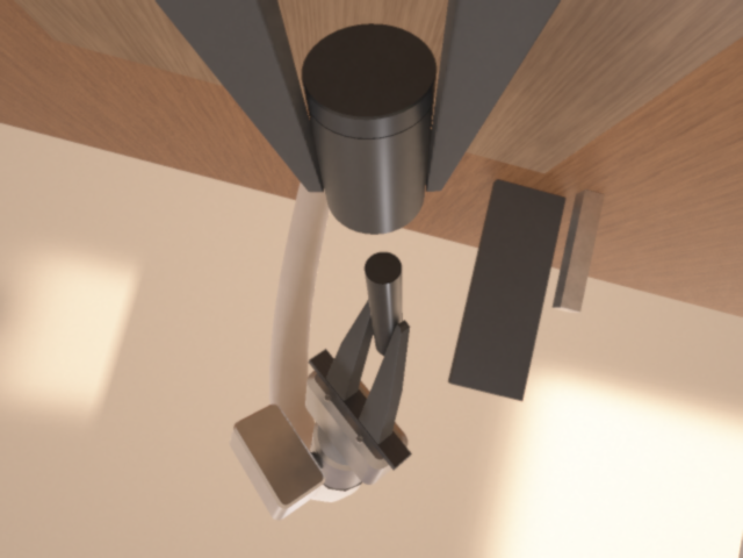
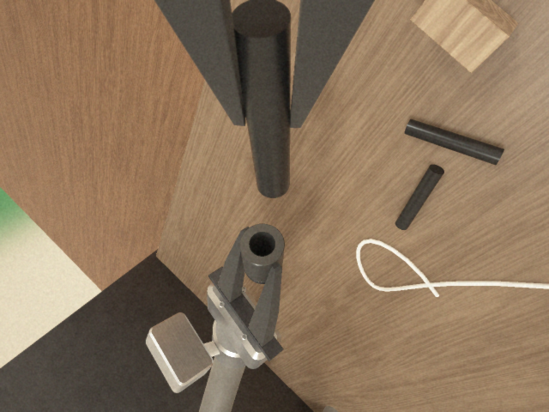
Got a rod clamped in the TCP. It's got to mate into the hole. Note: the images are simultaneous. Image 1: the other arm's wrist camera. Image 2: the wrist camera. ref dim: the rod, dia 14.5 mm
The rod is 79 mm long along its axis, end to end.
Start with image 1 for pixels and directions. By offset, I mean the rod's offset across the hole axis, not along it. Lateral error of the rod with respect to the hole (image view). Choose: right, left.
Right

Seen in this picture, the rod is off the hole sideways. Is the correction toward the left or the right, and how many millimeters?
Toward the left, 1.3 mm

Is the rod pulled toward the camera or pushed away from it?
pushed

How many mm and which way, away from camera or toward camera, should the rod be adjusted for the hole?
8.1 mm toward the camera.

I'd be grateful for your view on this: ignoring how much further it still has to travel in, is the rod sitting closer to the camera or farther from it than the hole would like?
farther

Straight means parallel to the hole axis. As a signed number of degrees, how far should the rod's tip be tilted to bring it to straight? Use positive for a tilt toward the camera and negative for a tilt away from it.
+2.6°

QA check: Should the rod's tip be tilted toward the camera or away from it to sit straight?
The tip should be tilted 2.6° toward the camera.

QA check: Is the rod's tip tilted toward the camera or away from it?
The tip is tilted 2.6° away from the camera.
